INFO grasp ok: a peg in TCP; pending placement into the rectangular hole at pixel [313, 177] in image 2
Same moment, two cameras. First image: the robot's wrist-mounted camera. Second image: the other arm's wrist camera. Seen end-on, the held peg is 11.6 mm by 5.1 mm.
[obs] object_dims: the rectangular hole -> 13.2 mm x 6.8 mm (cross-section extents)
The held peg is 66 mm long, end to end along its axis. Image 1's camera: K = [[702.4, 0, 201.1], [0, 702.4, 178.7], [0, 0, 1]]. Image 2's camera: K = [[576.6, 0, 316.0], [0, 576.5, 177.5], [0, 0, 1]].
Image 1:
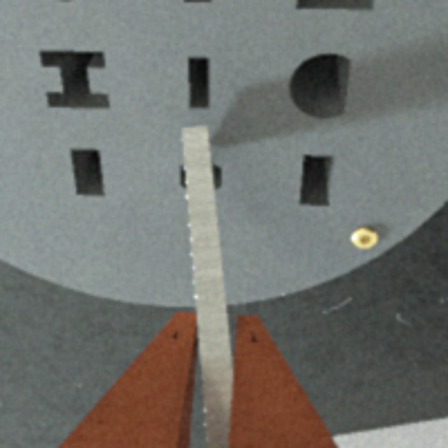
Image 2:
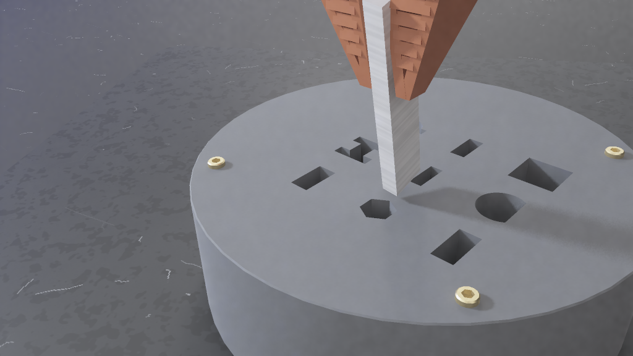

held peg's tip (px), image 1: (195, 144)
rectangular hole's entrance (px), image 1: (87, 173)
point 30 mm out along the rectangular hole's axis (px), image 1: (55, 262)
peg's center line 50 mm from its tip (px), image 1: (216, 375)
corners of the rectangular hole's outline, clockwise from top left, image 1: (69, 148), (99, 149), (105, 196), (76, 195)
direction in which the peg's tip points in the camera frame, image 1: [-0.08, -0.83, 0.56]
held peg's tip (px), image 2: (401, 179)
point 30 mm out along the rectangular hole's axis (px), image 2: (309, 89)
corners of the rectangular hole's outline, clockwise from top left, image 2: (290, 182), (320, 166), (335, 173), (306, 190)
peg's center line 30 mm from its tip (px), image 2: (397, 108)
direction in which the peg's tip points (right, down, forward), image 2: [0.16, 0.61, 0.78]
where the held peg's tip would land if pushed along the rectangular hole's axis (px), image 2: (401, 191)
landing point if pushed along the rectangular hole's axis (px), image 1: (197, 133)
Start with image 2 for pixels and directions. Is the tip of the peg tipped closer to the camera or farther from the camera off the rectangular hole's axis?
farther
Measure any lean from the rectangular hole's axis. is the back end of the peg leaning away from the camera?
no
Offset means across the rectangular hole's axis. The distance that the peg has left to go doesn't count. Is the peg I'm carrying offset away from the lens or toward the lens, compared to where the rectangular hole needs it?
It's offset toward the lens.
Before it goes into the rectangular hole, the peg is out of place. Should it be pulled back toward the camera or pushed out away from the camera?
Pushed out
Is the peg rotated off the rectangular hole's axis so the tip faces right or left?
right
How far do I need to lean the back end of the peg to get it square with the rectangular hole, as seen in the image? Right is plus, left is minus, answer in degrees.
6°
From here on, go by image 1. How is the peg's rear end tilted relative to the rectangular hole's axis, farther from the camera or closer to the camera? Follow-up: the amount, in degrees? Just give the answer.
farther, 17°
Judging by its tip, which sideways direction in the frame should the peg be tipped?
Right
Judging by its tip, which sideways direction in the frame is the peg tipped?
Left
